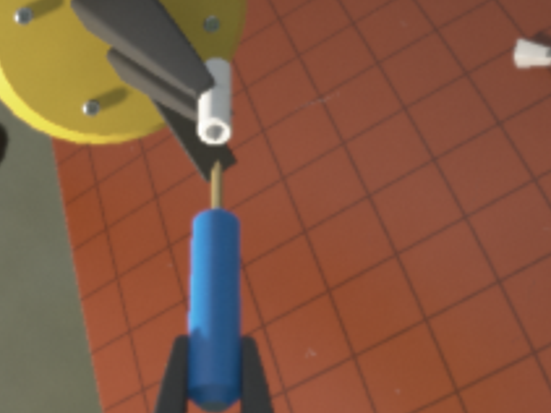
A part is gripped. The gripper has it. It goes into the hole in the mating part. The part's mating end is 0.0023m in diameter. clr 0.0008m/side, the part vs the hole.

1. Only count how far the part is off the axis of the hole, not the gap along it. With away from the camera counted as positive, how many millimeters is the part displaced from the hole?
6.9 mm

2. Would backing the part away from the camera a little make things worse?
Yes

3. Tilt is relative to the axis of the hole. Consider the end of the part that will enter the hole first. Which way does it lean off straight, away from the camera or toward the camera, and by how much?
Toward the camera, 8°

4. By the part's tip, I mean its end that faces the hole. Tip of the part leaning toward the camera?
Yes

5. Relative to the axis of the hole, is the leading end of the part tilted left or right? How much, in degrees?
0 deg

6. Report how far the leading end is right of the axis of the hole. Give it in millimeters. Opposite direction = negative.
0.5

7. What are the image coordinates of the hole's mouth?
(215, 132)

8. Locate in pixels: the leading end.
(217, 161)

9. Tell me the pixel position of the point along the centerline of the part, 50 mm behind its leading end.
(214, 389)

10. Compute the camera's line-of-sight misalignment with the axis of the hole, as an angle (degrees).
36 deg

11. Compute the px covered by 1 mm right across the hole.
5.2

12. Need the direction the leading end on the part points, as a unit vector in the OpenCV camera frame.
[0.02, -0.86, 0.51]

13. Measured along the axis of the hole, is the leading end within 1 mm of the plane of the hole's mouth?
yes

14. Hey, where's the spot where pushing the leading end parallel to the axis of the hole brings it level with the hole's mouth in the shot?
(217, 160)

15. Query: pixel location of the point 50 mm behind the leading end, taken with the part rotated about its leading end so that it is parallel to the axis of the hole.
(214, 365)
